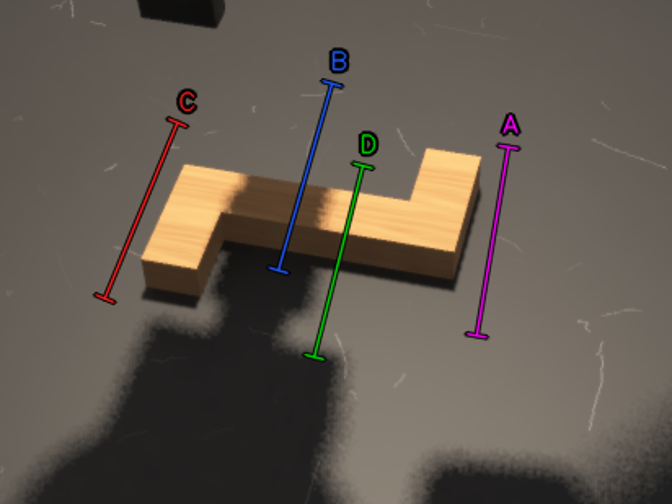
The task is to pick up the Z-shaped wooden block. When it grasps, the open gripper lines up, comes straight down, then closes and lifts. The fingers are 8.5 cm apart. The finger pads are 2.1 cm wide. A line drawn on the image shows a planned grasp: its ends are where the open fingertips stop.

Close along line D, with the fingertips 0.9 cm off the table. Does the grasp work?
Yes
